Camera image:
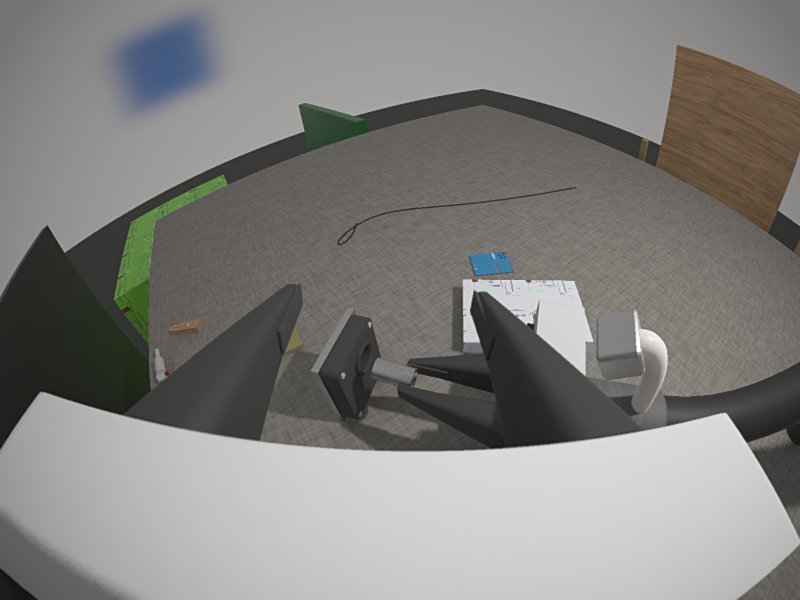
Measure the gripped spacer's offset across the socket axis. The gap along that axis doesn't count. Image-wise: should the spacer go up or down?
Up
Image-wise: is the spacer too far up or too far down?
Too far down
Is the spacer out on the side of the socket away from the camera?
No
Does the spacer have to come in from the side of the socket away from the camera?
No
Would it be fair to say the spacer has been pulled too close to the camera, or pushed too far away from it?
pulled
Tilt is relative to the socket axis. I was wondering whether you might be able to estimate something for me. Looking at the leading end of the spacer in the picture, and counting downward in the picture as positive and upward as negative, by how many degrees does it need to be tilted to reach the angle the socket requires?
+3°
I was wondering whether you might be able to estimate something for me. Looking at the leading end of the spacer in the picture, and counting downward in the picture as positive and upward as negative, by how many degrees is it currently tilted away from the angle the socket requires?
-3°
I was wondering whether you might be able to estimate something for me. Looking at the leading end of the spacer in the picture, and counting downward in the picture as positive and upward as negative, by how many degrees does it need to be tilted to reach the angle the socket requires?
+3°
